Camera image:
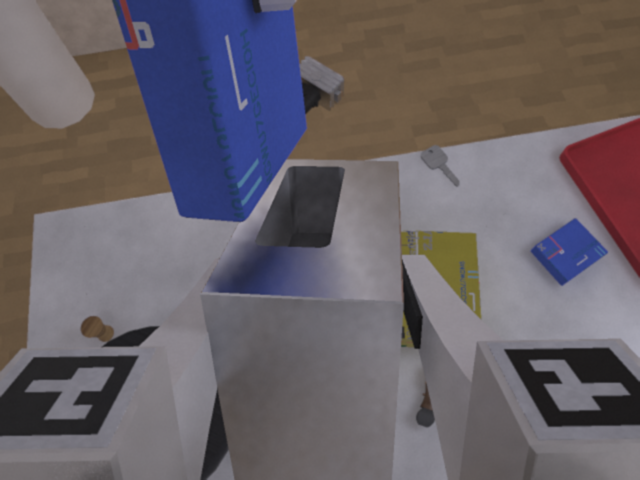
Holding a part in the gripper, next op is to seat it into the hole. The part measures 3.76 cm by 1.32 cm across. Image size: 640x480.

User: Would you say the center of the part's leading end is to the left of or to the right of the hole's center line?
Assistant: left
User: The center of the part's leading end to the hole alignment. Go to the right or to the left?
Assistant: right
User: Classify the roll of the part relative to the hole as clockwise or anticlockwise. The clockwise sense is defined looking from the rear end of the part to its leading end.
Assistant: clockwise
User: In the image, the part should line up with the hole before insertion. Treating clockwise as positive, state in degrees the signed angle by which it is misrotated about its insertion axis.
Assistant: +9°
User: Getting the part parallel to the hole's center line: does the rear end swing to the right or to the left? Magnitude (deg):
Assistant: 4 degrees right
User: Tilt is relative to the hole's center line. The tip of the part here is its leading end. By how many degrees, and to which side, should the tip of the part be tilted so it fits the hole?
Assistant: 4° to the left
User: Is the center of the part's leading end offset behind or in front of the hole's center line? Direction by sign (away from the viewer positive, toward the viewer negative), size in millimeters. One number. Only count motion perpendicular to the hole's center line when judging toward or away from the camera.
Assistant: -3
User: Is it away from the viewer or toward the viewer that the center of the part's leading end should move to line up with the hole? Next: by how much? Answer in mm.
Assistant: 3 mm away
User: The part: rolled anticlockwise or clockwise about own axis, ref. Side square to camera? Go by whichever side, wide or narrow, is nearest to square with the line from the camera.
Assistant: clockwise
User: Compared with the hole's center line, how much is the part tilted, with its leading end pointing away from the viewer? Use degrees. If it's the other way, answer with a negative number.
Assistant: 6
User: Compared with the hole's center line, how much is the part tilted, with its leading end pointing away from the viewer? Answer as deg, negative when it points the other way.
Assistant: 6
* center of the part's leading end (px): (251, 168)
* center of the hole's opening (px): (305, 200)
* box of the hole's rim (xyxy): [252, 165, 345, 248]
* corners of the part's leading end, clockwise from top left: (256, 128), (304, 130), (243, 222), (182, 217)
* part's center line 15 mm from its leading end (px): (236, 96)
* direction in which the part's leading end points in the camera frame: [0.09, 0.80, 0.60]
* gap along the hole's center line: 9 mm
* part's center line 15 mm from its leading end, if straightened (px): (243, 93)
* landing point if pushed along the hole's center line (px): (255, 210)
